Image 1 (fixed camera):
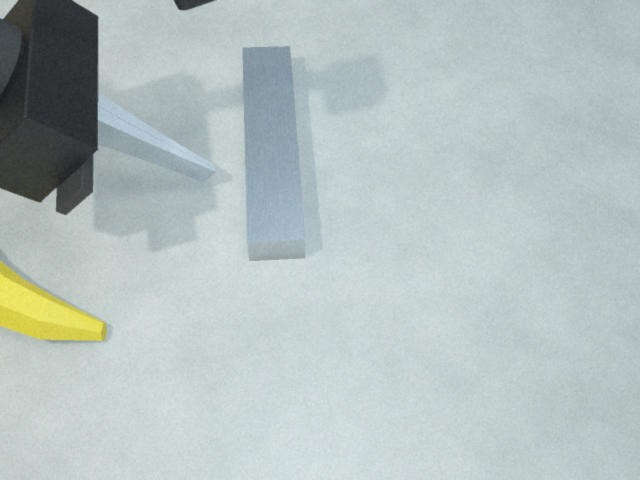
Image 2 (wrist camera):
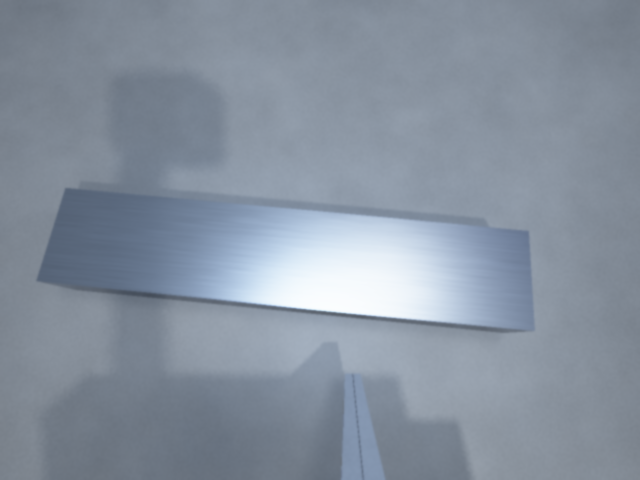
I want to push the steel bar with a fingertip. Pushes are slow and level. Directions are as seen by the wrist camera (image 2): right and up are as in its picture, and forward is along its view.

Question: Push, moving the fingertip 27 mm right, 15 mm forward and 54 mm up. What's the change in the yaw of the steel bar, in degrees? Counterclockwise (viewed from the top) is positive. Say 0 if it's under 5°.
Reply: 26
